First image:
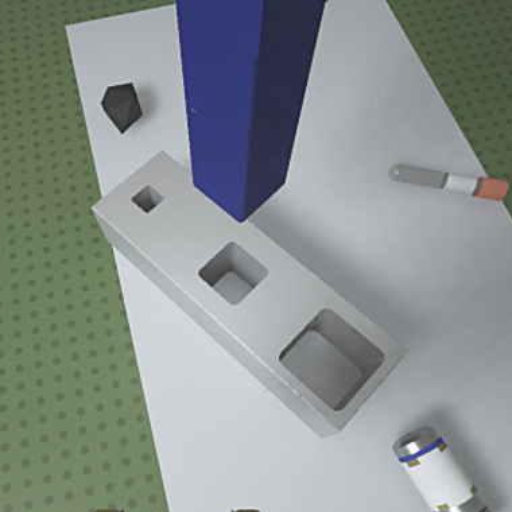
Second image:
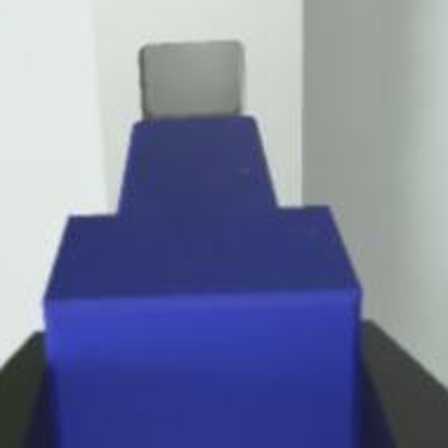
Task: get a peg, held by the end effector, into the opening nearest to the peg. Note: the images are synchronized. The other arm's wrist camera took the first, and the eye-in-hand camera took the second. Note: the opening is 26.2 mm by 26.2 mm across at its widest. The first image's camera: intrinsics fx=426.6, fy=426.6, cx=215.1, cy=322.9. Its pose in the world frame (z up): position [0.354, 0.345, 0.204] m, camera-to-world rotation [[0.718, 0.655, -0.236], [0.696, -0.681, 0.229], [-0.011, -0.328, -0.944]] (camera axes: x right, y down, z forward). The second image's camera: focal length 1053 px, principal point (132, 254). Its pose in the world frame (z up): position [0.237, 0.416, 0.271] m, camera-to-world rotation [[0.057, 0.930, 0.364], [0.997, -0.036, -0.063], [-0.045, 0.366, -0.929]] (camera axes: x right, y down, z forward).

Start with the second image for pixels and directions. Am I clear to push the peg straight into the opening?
Yes. It's lined up and straight, so slide it straight in.
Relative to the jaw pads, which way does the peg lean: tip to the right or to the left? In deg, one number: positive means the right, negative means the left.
0.0
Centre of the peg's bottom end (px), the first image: (239, 182)
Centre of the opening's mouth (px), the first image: (233, 272)
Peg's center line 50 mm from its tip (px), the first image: (248, 41)
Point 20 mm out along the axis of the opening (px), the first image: (234, 252)
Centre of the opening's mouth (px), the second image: (193, 94)
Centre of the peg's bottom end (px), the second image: (196, 178)
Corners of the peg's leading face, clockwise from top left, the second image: (131, 120), (257, 115), (258, 233), (137, 238)
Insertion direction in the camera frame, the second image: [0.05, -0.37, 0.93]
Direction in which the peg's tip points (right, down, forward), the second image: [0.05, -0.37, 0.93]
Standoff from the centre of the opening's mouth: 69.0 mm
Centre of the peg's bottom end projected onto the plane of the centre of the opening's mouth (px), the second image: (193, 94)
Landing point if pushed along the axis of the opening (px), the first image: (233, 272)
